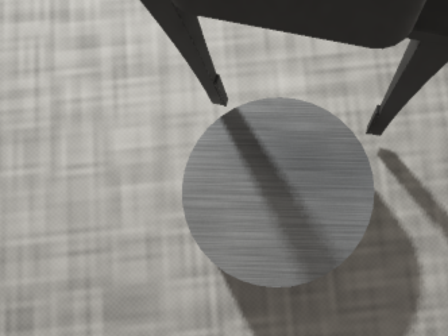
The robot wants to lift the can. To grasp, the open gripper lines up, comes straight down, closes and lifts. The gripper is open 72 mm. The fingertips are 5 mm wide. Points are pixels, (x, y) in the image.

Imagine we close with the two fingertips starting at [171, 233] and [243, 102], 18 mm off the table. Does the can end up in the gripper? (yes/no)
no
